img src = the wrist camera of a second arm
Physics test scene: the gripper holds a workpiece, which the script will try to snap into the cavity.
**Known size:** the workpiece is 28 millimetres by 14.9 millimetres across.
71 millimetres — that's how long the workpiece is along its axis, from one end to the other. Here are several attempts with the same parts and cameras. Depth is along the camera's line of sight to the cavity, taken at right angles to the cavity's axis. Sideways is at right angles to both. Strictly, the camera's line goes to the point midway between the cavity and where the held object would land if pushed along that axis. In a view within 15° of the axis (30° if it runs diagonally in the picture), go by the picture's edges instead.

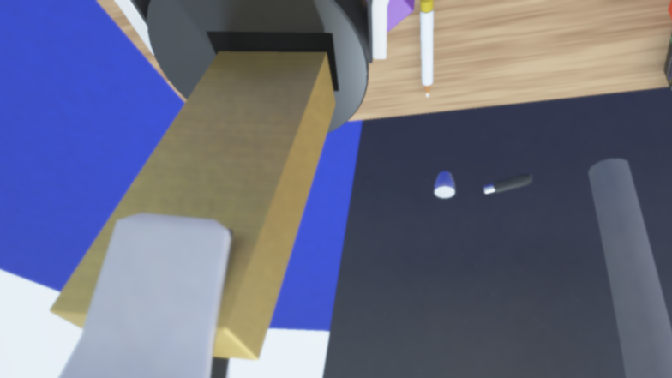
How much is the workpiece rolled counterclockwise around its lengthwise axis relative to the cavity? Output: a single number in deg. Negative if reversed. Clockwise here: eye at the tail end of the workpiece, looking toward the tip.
4
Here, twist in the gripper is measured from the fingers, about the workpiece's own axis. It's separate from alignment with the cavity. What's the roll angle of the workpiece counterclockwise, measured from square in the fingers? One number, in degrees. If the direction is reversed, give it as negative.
19
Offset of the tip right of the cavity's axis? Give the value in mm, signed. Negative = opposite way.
1.3
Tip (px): (280, 78)
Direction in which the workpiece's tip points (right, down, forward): [0.12, -0.81, 0.57]

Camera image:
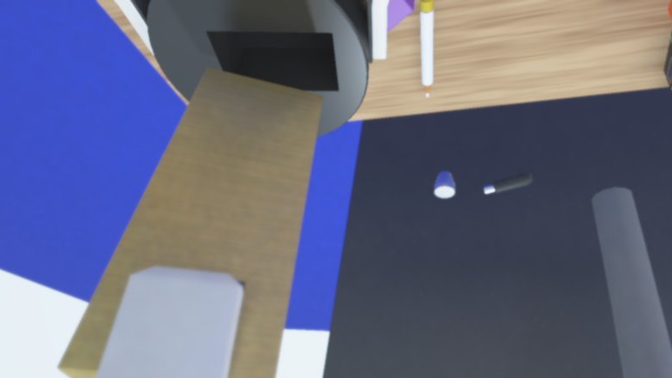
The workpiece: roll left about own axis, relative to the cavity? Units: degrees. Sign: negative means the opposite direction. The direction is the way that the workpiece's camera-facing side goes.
-15
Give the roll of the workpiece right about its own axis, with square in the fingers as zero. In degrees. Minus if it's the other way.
0
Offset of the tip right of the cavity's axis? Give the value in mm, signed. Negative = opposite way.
-0.6
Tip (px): (266, 105)
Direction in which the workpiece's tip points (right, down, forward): [0.02, -0.81, 0.59]

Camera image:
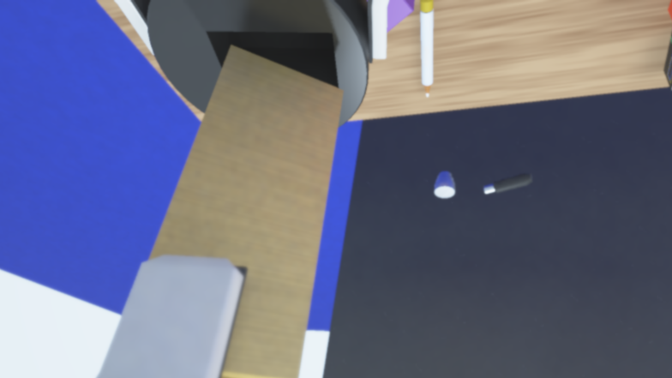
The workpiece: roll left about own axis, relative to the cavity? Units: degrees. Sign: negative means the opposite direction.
-25
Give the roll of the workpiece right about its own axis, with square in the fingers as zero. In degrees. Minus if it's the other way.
25
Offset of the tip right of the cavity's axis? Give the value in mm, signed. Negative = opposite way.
2.8
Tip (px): (283, 89)
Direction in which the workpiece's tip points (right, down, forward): [0.07, -0.88, 0.47]

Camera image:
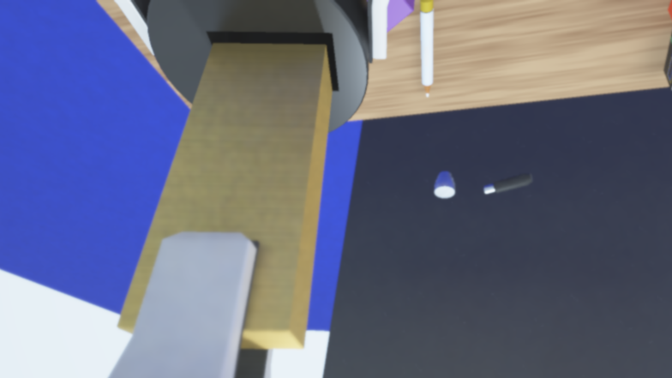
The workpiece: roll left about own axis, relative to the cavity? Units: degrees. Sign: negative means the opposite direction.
0
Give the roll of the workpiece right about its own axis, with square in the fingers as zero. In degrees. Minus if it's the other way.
0
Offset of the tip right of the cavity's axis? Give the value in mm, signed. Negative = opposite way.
0.0
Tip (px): (276, 68)
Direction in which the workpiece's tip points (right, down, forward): [0.02, -0.88, 0.47]

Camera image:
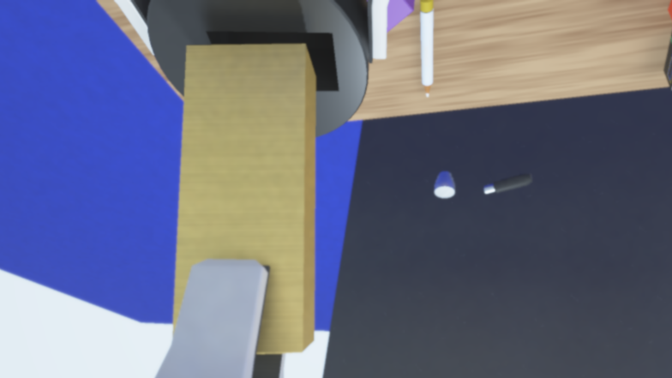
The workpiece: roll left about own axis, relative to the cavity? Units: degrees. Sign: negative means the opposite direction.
0
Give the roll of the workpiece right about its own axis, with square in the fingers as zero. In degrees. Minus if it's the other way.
0
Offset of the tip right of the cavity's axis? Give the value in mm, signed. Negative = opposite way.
-5.2
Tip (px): (256, 61)
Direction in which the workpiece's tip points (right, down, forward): [-0.02, -0.99, 0.12]

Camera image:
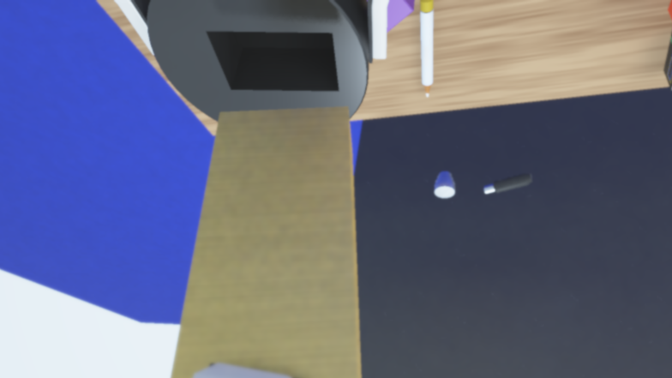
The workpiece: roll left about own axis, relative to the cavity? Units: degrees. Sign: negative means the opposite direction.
0
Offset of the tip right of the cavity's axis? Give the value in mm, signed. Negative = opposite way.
6.3
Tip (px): (291, 132)
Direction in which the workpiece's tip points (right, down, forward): [-0.06, -0.88, 0.48]

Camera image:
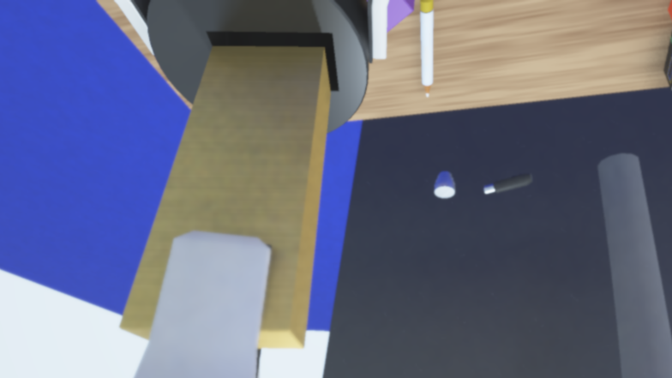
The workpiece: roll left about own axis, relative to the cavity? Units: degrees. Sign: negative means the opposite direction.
0
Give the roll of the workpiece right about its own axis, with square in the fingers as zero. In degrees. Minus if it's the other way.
-15
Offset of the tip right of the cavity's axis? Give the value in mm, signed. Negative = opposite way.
-0.1
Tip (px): (275, 70)
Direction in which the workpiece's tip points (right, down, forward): [0.01, -0.88, 0.47]

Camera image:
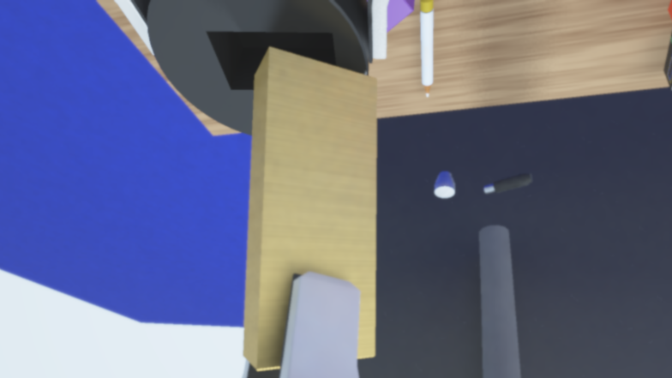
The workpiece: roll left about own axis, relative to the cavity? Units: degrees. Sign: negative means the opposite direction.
-30
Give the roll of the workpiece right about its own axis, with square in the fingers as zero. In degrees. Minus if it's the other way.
-6
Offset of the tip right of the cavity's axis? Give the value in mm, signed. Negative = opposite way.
10.2
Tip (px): (316, 76)
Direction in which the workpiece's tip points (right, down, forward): [0.01, -0.99, 0.10]
